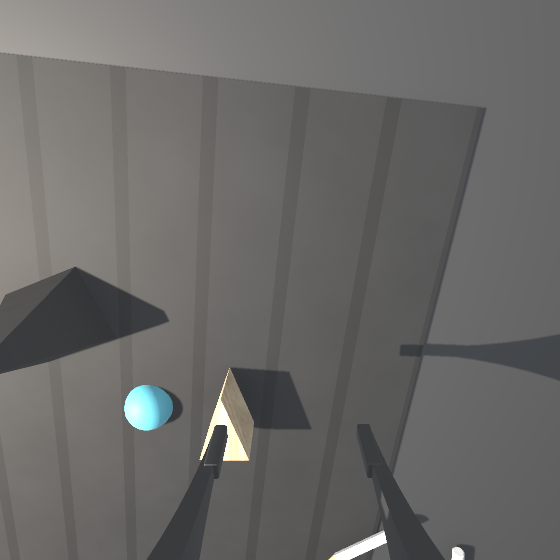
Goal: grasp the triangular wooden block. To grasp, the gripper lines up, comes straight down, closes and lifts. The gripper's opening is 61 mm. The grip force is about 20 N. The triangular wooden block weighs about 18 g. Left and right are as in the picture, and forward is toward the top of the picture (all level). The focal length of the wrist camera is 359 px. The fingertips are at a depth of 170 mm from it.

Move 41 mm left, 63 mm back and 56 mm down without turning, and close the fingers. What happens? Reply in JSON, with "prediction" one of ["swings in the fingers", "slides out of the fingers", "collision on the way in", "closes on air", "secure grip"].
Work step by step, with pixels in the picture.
Open fingertips: [183, 448] and [273, 447]
Their height above the table: 33 mm
Way in: clear.
The fingers overlap it by 5 mm from their tips.
Width at the pads: 30 mm
Once gripped, the pads press on it about 20° from head-on.
Weight: about 18 g
Center of mass: [227, 421], 10 mm horizontally from the middle of where it's gripped
The pads can hold that.
Answer: {"prediction": "secure grip"}
